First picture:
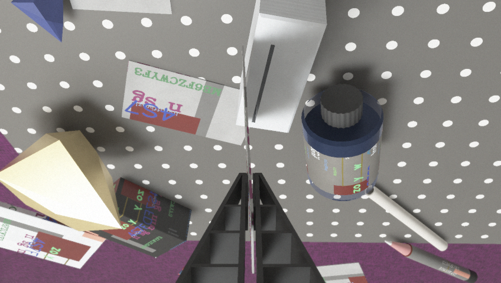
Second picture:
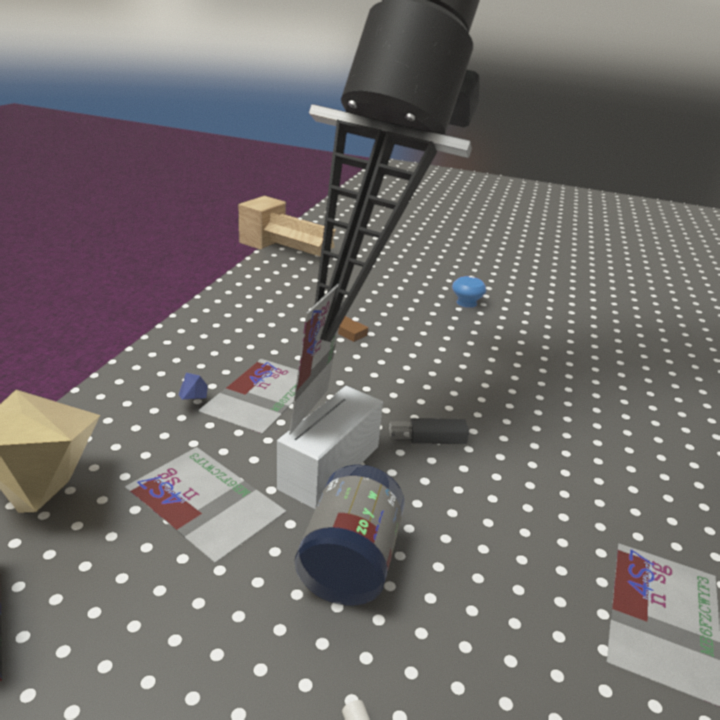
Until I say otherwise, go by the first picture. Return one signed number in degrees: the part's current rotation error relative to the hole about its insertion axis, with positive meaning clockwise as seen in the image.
-10

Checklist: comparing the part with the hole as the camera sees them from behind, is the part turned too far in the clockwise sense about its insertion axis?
No

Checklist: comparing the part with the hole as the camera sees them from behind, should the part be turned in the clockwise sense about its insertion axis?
Yes

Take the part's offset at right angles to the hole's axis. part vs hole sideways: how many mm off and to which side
9.1 mm, left

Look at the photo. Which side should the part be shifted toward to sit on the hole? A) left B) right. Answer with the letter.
B

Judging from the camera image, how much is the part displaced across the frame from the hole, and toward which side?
9.1 mm toward the left

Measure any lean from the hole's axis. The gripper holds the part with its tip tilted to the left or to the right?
The tip is tilted to the left.
